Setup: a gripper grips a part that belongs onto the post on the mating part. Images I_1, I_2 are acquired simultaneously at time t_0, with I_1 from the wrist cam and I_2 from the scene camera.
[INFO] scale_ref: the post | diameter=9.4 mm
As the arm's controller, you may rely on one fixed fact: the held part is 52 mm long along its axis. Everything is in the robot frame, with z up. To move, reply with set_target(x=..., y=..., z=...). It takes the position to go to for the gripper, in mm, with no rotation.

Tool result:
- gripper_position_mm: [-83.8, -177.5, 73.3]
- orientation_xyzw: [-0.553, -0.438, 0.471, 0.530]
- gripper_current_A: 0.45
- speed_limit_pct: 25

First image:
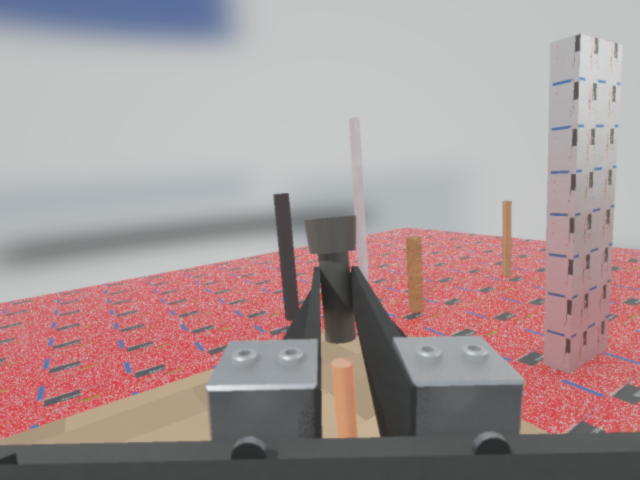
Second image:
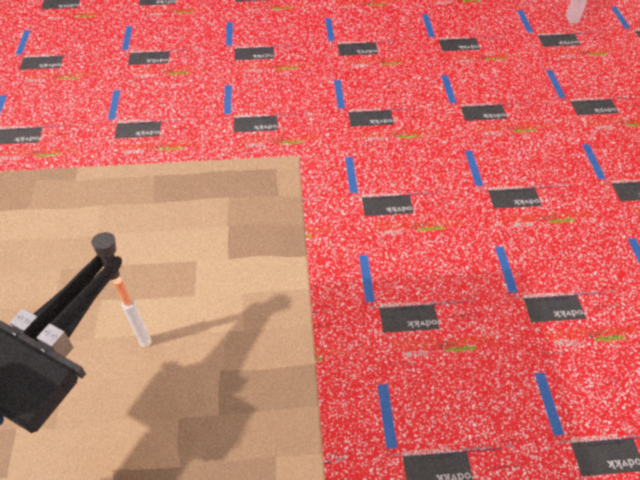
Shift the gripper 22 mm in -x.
set_target(x=-105.8, y=-177.5, z=73.3)
